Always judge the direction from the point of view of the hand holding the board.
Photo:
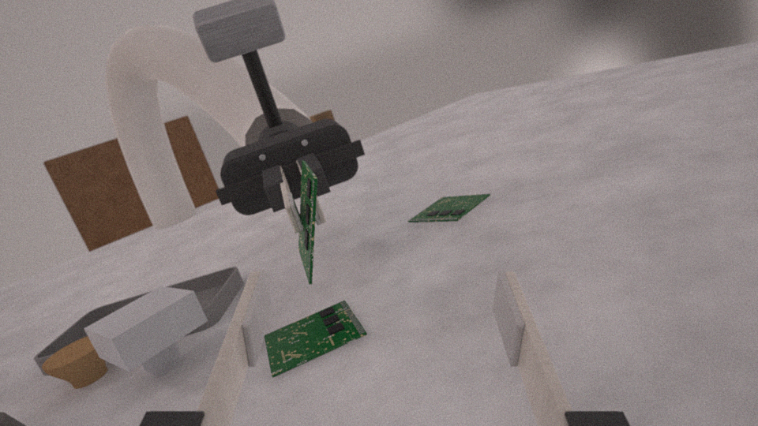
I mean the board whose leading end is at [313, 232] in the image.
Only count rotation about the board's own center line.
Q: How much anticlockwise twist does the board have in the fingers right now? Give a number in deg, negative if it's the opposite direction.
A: +22
